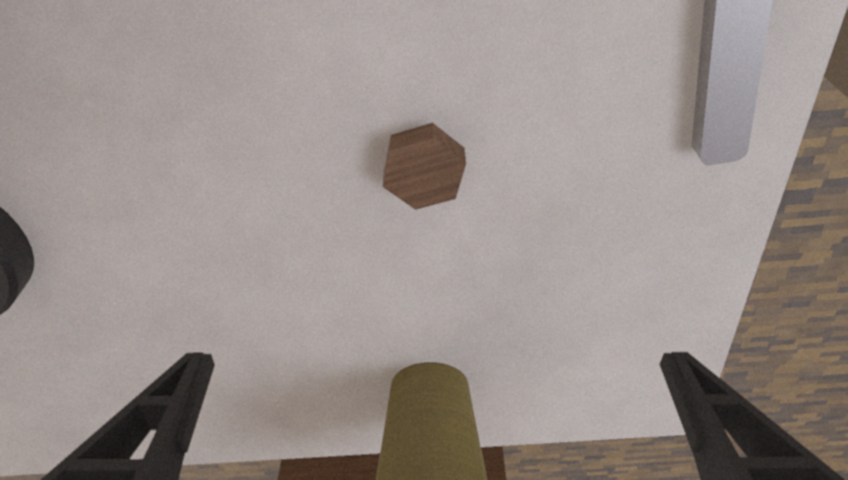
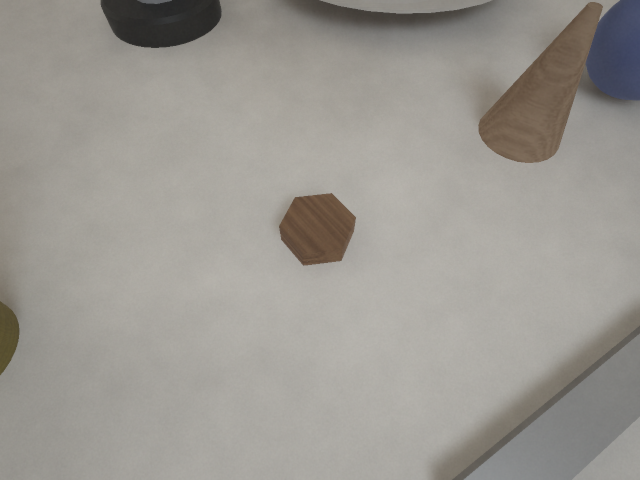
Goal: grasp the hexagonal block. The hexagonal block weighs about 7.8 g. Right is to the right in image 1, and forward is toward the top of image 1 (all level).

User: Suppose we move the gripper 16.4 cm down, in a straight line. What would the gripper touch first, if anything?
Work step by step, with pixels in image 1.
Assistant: Path of the gripper's tip: [438, 357] to [428, 55]
Height above the table: 14.9 cm to -1.5 cm
After 15.0 cm, a finger hits the table at [551, 74].
Answer: The table

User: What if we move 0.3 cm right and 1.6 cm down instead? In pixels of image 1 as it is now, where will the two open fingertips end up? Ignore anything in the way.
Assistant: [241, 306] and [651, 306]

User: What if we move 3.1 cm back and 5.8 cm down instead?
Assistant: [279, 278] and [584, 278]

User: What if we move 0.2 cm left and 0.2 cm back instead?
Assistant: [206, 365] and [649, 364]

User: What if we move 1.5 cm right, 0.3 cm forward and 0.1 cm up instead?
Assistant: [277, 351] and [732, 350]

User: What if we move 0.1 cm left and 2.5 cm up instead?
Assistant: [174, 459] and [691, 458]

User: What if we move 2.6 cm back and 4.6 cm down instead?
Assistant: [270, 293] and [595, 292]

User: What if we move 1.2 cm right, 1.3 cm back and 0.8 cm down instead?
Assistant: [283, 363] and [687, 362]
